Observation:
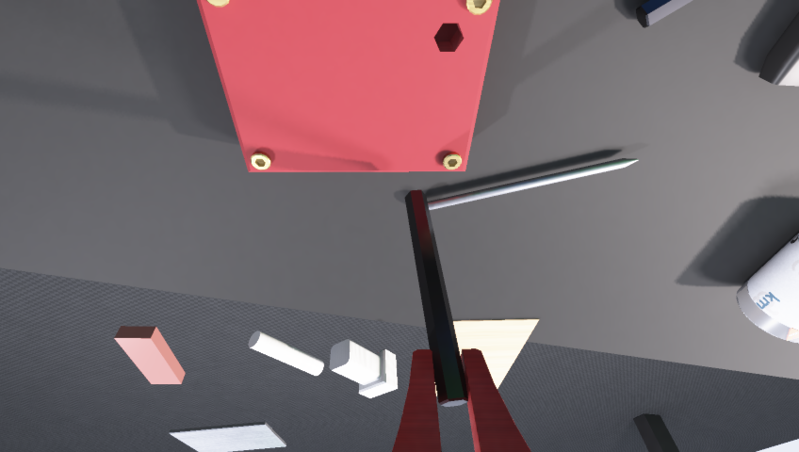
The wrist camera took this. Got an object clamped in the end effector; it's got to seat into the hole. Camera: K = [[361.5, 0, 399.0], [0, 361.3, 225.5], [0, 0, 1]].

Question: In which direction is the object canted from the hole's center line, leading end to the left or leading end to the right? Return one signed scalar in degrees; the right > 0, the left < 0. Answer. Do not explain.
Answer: -1
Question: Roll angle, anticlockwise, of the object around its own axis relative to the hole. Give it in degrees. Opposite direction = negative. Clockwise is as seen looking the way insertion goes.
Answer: 3
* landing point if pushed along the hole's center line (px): x=412, y=179
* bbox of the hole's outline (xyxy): [434, 22, 463, 51]
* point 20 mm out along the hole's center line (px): x=464, y=69
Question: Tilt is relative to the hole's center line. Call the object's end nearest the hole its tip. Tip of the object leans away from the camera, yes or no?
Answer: No
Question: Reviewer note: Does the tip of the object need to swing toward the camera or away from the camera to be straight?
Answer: The tip needs to swing 8° away from the camera.
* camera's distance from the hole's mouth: 9.9 cm
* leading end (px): x=415, y=195
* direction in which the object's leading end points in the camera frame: [-0.11, -0.78, 0.61]
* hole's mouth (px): x=449, y=37
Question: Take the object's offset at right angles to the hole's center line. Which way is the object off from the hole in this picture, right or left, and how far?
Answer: Left, 18.7 mm
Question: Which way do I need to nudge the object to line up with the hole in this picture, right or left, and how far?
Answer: Right, 18.7 mm
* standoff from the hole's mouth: 8.2 mm
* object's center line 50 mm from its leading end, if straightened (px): x=437, y=349
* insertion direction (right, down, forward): [-0.06, -0.69, 0.72]
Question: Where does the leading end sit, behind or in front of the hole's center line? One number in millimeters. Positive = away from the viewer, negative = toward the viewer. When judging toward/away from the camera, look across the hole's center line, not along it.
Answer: 38.3
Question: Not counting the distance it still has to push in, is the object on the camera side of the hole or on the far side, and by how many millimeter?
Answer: On the far side, 38.3 mm.
